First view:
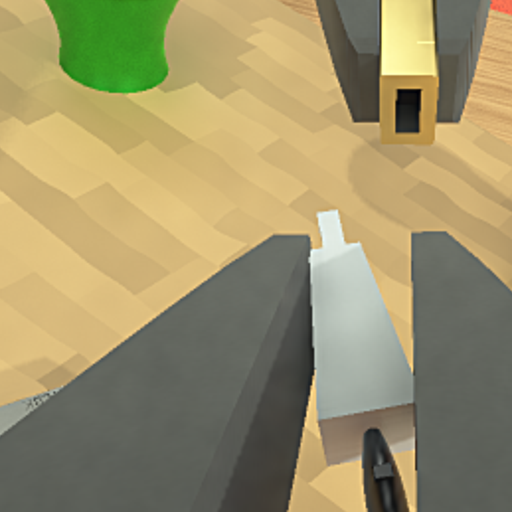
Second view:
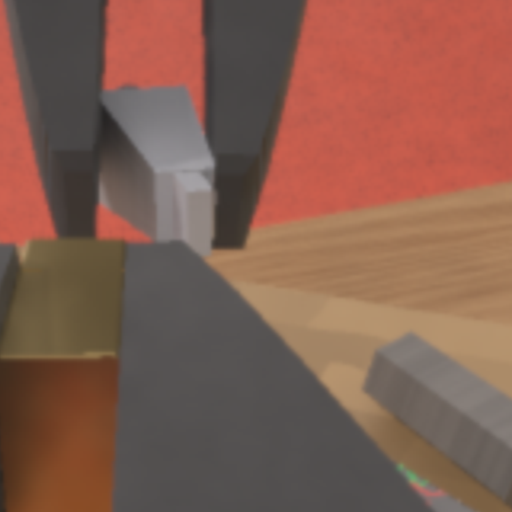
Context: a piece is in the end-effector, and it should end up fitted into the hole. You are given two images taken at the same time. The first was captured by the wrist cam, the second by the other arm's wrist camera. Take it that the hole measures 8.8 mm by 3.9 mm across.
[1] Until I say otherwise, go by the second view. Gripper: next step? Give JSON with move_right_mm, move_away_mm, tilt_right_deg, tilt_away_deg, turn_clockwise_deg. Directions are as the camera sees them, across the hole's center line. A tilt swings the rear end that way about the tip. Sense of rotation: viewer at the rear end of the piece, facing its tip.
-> {"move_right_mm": -11.6, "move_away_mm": 0.5, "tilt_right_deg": 11, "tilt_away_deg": 1, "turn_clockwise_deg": 0}
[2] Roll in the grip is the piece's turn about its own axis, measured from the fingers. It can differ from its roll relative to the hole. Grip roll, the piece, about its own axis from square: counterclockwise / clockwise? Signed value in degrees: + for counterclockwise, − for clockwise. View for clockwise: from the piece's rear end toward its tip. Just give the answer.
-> -2
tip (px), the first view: (329, 228)
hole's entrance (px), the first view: (408, 112)
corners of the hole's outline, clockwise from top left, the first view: (395, 89), (421, 89), (419, 133), (395, 133)
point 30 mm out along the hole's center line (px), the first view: (411, 268)
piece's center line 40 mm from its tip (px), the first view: (384, 494)
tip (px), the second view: (199, 224)
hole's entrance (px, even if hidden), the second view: (79, 313)
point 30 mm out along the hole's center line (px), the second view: (92, 209)
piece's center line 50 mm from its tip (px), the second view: (117, 112)
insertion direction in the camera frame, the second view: [0.00, 0.50, -0.87]
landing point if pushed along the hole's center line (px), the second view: (209, 308)
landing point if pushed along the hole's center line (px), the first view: (334, 109)
